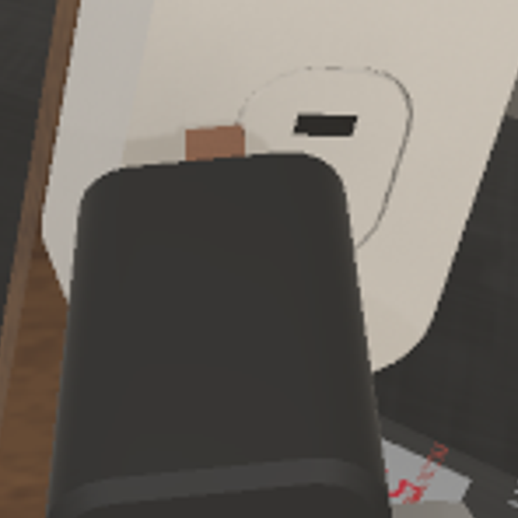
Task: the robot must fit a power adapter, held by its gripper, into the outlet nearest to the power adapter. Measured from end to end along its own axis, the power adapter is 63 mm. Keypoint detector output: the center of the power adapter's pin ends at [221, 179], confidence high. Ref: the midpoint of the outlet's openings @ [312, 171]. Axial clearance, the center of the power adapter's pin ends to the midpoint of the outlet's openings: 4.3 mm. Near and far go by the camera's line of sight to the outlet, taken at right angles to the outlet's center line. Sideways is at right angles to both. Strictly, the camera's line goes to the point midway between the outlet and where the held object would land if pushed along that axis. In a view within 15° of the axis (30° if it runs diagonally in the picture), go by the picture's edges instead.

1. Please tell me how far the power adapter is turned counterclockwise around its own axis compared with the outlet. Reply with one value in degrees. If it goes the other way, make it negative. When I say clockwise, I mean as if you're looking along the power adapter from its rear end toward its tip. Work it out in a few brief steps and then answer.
Across its tip, its midline runs from [193, 182] to [249, 177]
Matched to the outlet, that would run from [193, 175] to [249, 184]
So it's rolled about 18° counterclockwise
=> 18
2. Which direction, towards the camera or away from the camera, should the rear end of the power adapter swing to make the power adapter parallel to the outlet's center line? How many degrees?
Away, 10°
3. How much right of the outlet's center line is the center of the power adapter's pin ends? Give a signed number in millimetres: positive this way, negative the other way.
-9.3
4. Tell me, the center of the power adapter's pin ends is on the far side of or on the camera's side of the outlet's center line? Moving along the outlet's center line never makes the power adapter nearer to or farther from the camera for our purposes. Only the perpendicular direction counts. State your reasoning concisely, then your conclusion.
Tip at [221, 179], outlet at [312, 171]
Gap along the axis ≈ 4.3 mm
Pushed straight in, it lands at [209, 158]
Its miss has a component of 63.8 px towards the camera
Scale that way ≈ 6.77 px/mm
Offset = 63.8 / 6.77 = 9.4 mm
=> Camera's side
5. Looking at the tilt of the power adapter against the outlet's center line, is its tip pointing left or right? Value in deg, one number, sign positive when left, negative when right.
-14
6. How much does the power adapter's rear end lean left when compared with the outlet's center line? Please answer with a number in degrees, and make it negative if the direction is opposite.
14
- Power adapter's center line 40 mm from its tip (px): [227, 425]
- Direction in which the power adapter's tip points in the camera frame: [-0.07, -0.57, 0.82]
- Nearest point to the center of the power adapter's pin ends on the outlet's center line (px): [325, 192]
